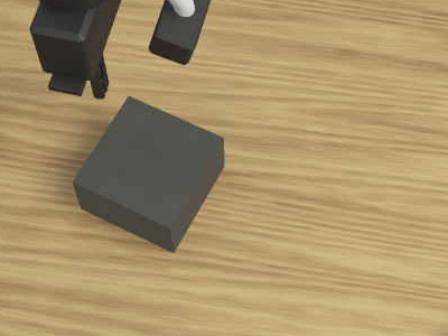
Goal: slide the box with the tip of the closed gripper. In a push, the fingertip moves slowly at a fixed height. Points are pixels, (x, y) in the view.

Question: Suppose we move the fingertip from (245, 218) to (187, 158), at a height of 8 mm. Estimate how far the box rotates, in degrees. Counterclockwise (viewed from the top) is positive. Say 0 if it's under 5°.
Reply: 27
